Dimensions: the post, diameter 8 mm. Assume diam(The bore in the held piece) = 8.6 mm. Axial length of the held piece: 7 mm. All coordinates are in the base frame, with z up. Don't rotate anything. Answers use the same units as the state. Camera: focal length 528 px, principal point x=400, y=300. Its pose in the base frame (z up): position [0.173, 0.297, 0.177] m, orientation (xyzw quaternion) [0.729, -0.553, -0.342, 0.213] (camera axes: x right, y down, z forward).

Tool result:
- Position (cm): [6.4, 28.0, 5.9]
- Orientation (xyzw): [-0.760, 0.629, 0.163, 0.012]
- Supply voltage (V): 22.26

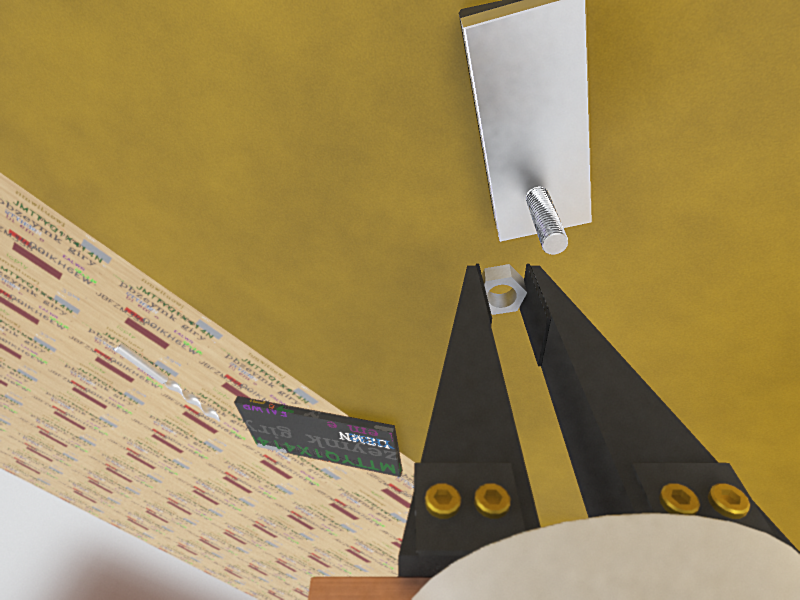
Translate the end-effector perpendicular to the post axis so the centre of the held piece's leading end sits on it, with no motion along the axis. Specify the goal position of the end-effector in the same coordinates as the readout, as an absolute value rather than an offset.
[7.7, 26.7, 5.4]

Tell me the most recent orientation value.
[-0.760, 0.629, 0.163, 0.012]
